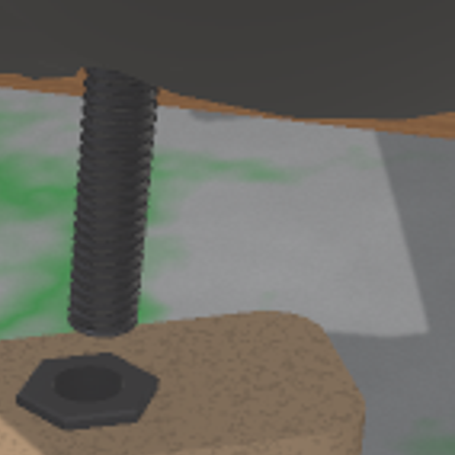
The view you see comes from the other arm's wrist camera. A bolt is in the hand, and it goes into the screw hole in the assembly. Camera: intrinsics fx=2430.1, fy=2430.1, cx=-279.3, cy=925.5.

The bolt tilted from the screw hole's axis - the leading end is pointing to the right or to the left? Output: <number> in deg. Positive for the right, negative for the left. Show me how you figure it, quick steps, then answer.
Leading end at (102, 322)
20 mm back along its center line: (116, 149)
If it were straight, that would be at (106, 149)
The difference has a component of 9.4 px to the right
At about 9.58 px/mm, that's 9.4 / 9.58 = 1.0 mm
Its upper end leans asin(1.0 / 20) = 3° that way, so its leading end points to the left
Answer: -3
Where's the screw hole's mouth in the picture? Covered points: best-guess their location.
(88, 383)
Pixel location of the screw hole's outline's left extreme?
(51, 384)
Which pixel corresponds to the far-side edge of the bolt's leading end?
(102, 306)
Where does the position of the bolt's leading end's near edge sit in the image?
(101, 338)
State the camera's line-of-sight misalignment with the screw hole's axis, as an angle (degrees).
61°
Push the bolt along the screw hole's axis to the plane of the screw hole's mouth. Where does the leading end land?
(100, 382)
